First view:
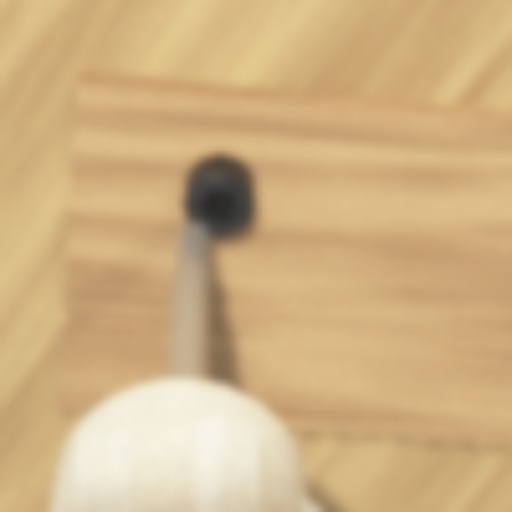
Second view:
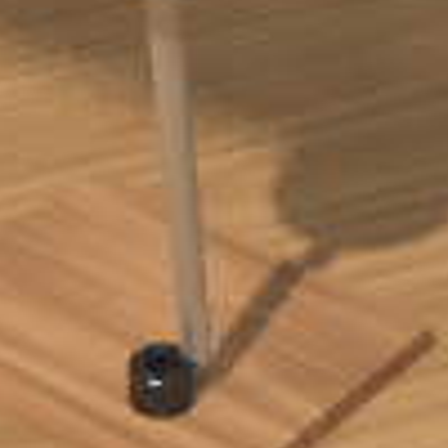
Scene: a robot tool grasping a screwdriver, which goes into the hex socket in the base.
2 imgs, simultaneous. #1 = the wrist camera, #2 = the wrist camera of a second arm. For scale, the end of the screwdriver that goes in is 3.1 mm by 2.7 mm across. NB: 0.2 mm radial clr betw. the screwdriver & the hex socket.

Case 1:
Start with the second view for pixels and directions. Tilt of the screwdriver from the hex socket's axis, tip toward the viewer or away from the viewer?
away

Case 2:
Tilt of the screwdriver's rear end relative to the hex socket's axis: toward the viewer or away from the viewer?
toward

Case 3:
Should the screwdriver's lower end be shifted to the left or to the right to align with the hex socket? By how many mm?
left, 4 mm

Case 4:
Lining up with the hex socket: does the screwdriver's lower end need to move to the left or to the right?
left

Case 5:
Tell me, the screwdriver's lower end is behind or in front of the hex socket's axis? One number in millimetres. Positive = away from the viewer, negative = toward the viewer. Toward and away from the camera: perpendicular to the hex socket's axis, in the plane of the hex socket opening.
1

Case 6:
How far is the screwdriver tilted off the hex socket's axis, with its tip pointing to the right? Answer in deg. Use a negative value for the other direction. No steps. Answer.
5

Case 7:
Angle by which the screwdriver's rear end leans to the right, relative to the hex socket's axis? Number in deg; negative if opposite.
-5

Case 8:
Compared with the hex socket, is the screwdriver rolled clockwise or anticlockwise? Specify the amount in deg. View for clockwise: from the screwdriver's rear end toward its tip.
Unclear from this view: probably between 24° clockwise and 15° anticlockwise. A closer look or another angle would help.

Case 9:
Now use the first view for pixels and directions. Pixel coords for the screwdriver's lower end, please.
(193, 234)

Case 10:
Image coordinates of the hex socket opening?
(218, 207)

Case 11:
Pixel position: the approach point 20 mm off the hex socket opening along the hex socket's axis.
(211, 314)

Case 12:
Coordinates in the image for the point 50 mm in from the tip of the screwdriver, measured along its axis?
(182, 481)

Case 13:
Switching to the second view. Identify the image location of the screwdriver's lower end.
(197, 353)

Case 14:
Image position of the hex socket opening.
(161, 361)

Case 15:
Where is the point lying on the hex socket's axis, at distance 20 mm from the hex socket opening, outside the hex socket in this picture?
(161, 197)

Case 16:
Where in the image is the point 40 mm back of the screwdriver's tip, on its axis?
(165, 25)

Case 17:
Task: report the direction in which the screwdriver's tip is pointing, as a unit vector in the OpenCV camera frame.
[0.11, 0.71, 0.70]

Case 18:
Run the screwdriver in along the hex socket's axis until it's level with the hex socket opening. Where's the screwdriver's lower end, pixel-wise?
(197, 356)

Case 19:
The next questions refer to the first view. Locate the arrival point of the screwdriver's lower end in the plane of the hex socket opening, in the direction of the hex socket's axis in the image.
(193, 233)
